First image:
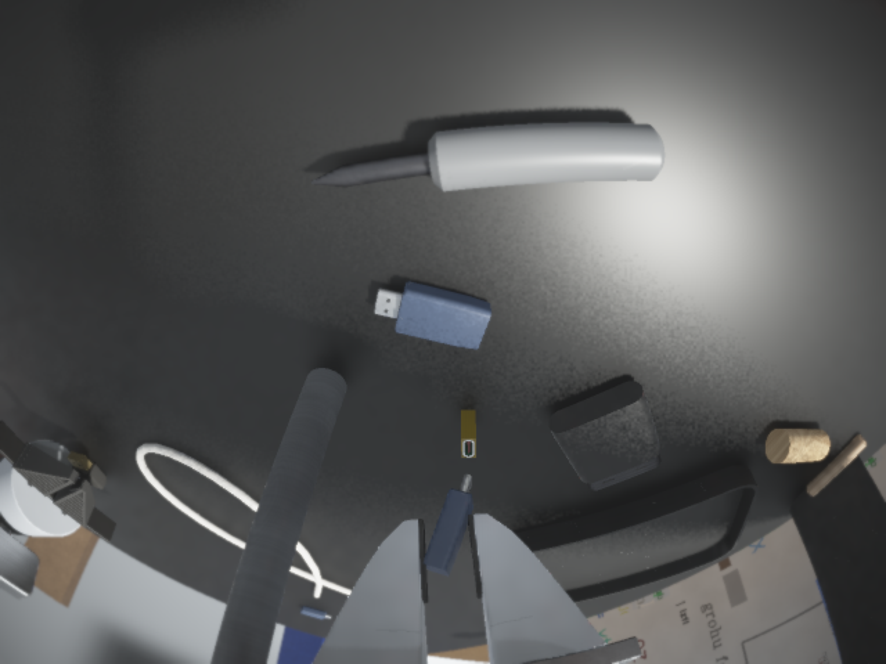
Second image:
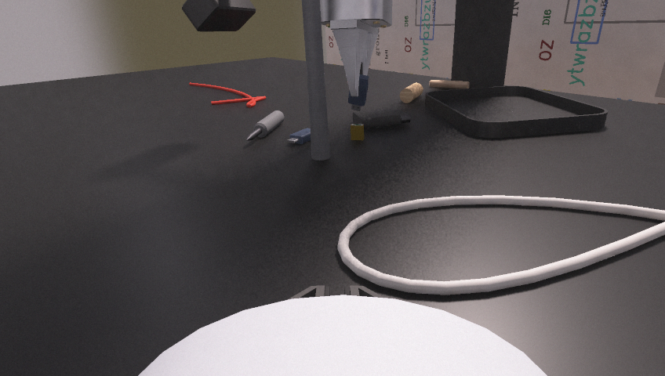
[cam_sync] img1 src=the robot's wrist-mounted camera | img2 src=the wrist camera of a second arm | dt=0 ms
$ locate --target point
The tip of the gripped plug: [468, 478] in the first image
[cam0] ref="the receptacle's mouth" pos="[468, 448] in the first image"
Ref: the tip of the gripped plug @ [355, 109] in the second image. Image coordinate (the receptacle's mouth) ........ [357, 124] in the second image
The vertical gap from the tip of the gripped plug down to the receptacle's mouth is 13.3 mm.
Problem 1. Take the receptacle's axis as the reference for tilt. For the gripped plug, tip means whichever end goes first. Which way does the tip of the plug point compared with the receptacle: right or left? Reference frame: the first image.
Right

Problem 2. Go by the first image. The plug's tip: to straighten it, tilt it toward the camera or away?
Away, by 13°.

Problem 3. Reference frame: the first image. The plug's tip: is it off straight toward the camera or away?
Toward, by 13°.

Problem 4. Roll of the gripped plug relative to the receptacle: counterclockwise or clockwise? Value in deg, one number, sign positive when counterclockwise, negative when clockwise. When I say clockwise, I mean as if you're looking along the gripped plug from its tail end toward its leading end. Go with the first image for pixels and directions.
0
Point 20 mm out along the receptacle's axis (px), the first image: [468, 497]
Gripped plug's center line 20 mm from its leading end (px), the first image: [449, 535]
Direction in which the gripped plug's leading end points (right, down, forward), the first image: [0.32, -0.71, 0.62]
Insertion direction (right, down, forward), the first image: [0.04, -0.57, 0.82]
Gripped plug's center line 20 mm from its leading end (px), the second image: [358, 89]
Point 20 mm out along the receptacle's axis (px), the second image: [356, 102]
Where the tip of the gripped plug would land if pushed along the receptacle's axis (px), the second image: [356, 124]
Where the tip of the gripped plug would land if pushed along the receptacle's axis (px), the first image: [468, 447]
